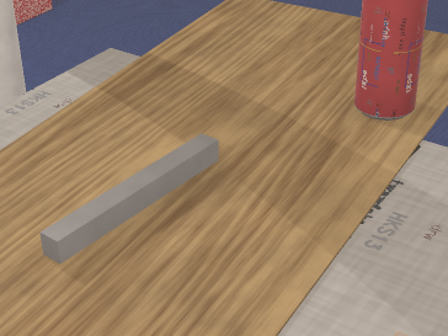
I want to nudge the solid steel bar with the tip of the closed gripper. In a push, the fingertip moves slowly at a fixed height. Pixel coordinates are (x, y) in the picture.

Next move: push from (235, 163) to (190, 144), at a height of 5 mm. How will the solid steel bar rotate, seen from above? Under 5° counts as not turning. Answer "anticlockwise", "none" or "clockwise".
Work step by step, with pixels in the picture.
In the picture, it goes mostly left.
The center of mass is at (136, 193). Projected to the push's height, it's at (137, 198).
The push's line passes above the center of mass.
Pushing left, above the center of mass, turns it counterclockwise.
Answer: anticlockwise
